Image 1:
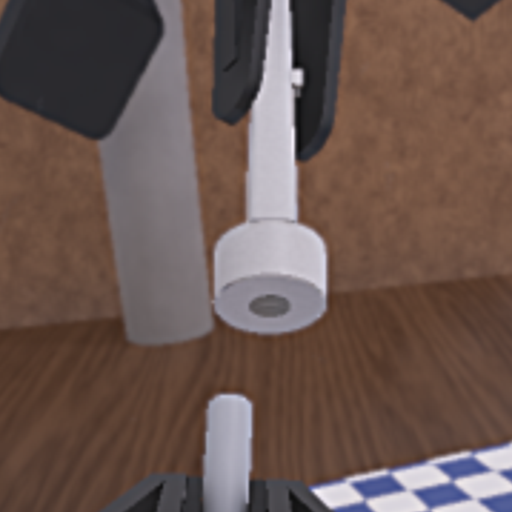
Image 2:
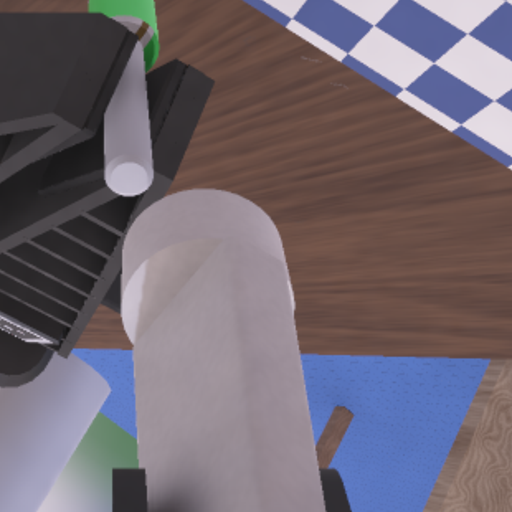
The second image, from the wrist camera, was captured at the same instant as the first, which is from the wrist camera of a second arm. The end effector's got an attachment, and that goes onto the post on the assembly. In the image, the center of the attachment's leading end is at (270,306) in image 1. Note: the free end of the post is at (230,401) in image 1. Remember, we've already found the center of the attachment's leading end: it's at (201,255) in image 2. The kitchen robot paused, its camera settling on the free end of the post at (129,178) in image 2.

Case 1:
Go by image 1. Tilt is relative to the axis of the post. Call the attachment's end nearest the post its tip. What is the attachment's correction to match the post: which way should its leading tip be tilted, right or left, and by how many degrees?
Left, 1.9 degrees

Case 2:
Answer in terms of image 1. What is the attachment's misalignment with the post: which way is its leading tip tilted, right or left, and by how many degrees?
Right, 1.9 degrees

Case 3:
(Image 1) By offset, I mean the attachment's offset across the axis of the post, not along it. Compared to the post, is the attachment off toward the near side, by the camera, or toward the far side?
Toward the far side, 4.6 mm.

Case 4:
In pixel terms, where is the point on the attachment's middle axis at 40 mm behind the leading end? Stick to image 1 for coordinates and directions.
(269,68)

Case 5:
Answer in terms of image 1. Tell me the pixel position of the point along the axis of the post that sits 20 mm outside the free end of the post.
(238,256)

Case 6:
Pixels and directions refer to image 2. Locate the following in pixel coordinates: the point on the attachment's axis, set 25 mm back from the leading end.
(223,458)

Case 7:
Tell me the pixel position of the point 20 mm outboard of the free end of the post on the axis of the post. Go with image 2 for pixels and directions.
(134,297)

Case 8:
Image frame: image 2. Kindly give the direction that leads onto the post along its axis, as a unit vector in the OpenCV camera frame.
[0.02, -0.46, 0.89]

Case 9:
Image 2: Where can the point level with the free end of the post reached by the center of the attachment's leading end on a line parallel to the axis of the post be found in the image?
(189,166)

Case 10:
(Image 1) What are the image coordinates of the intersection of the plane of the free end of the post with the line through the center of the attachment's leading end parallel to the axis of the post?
(266,419)

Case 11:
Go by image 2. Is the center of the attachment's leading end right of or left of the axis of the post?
right

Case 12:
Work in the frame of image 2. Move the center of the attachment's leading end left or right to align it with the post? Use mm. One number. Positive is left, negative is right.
6.3
